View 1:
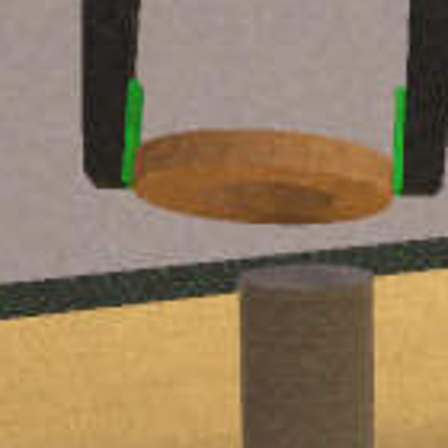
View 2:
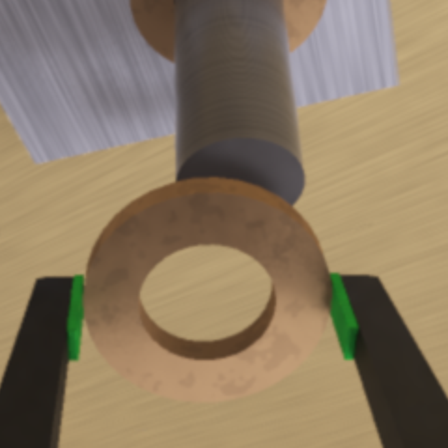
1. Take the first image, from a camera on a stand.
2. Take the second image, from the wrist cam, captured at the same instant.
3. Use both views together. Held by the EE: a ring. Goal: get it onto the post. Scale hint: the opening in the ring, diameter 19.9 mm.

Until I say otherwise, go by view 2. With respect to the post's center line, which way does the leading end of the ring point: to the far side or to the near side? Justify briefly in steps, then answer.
If it were straight, the ring would be seen about 53° from end-on
It's seen about 32° from end-on
Its rear end leans 53 - 32 = 21° to the near side, so its leading end points to the far side
=> far side
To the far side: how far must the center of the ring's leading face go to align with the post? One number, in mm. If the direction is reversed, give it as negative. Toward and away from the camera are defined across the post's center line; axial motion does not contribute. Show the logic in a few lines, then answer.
View 2: leading end at (205, 286), post at (239, 185)
View 1: leading end at (263, 197), post at (306, 276)
Let g be the gap along the axis, d the offset away from view 2's camera, and s the offset to the right in view 2
s ≈ -5.8 mm
In view 2 it looks 14.7 mm out along the axis: 0.73 g + 0.68 d + 0.02 s = 14.7
In view 1 it looks 11.1 mm out along the axis: 0.98 g - 0.18 d = 11.1
Solving: g = 12.8 mm, d = 8.0 mm
=> -8.0
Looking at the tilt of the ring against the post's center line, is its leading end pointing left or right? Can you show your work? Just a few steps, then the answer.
Leading end at (205, 286)
10 mm back along its center line: (209, 323)
If it were straight, that would be at (206, 342)
The difference has a component of 3.6 px right
At about 7.08 px/mm, that's 3.6 / 7.08 = 0.5 mm
Its rear end leans asin(0.5 / 10) = 3° that way, so its leading end points left
=> left
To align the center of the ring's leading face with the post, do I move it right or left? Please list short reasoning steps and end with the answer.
Leading end at (205, 286), post at (239, 185)
Gap along the axis ≈ 12.8 mm
Pushed straight on, it lands at (203, 221)
Its miss has a component of 38.0 px left
Scale that way ≈ 6.5 px/mm
Offset = 38.0 / 6.5 = 5.8 mm
=> right
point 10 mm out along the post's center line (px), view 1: (306, 207)
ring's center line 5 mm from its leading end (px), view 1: (265, 162)
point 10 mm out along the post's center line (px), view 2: (242, 236)
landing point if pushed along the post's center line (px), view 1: (264, 287)
